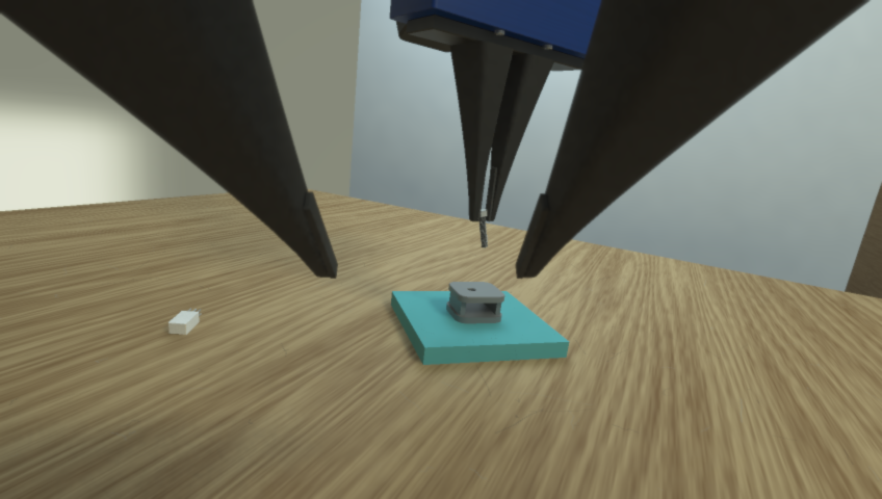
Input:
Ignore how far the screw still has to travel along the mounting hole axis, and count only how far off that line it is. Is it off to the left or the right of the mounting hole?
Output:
right
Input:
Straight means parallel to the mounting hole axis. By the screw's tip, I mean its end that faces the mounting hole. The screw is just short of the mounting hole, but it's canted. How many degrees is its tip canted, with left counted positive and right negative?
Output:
-12.5°
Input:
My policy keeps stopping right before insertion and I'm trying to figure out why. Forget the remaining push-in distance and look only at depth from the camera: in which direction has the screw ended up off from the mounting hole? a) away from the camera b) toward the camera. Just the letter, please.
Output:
b
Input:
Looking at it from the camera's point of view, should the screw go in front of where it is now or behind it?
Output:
behind
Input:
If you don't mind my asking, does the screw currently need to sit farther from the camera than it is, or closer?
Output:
farther
